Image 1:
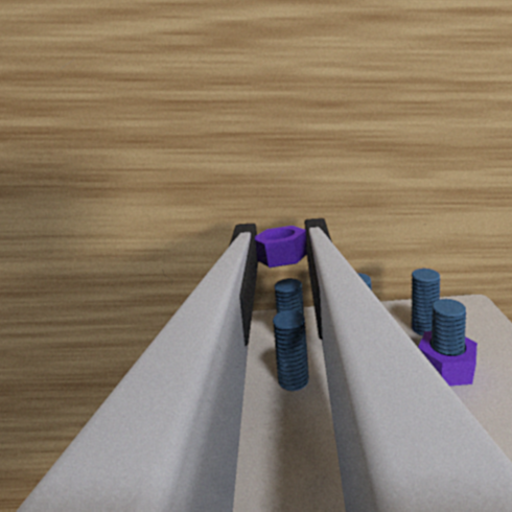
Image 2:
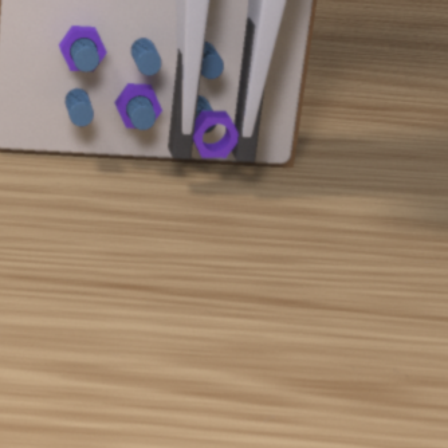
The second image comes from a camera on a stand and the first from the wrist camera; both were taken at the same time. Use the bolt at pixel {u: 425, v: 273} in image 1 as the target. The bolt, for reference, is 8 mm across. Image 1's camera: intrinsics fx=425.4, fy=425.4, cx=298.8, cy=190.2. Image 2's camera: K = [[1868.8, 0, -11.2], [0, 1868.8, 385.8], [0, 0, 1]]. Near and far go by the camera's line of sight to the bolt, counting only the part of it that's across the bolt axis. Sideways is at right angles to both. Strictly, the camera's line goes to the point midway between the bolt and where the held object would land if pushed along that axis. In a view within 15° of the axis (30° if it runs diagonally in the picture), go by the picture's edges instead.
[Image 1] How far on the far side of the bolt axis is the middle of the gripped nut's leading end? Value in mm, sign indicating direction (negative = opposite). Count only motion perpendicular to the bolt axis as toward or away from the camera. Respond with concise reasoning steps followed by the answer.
Image 1: leading end at (283, 257), bolt at (425, 273)
Image 2: leading end at (211, 130), bolt at (81, 114)
Let g be the gap along the axis, d the offset away from image 1's camera, and s the offset to the right in image 1
s ≈ -39.1 mm
In image 1 it looks 1.7 mm out along the axis: 0.9 g + 0.43 d + 0.08 s = 1.7
In image 2 it looks 17.0 mm out along the axis: 0.29 g + 0.82 d - 0.49 s = 17.0
Solving: g = 8.0 mm, d = -5.5 mm
Answer: -5.5
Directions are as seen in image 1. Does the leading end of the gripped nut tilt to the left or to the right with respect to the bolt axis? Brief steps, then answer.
Leading end at (283, 257)
10 mm back along its center line: (277, 222)
If it were straight, that would be at (280, 223)
The difference has a component of 3.3 px to the left
At about 3.67 px/mm, that's 3.3 / 3.67 = 0.9 mm
Its tail end leans asin(0.9 / 10) = 5° that way, so its leading end points to the right
Answer: Right
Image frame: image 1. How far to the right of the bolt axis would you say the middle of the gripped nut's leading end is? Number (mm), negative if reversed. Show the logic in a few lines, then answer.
Leading end at (283, 257), bolt at (425, 273)
Gap along the axis ≈ 7.9 mm
Pushed straight on, it lands at (285, 283)
Its miss has a component of 140.8 px to the left
Scale that way ≈ 3.6 px/mm
Offset = 140.8 / 3.6 = 39.1 mm
Answer: -39.1
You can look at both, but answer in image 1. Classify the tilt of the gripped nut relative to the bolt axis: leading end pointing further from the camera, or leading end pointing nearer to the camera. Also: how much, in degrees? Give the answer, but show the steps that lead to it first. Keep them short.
Leading end at (283, 257)
10 mm back along its center line: (277, 222)
If it were straight, that would be at (280, 223)
The difference has a component of 0.6 px further from the camera
At about 1.39 px/mm, that's 0.6 / 1.39 = 0.4 mm
Its tail end leans asin(0.4 / 10) = 2° that way, so its leading end points nearer to the camera
Answer: Nearer, 2°
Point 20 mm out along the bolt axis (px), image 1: (427, 205)
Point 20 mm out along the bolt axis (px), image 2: (87, 133)
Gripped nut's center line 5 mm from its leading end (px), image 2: (215, 135)
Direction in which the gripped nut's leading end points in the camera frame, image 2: [-0.12, -0.46, 0.88]
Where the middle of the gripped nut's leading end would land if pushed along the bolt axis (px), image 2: (207, 123)
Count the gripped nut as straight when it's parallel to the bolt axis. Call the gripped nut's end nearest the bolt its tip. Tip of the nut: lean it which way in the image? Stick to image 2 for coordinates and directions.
Right
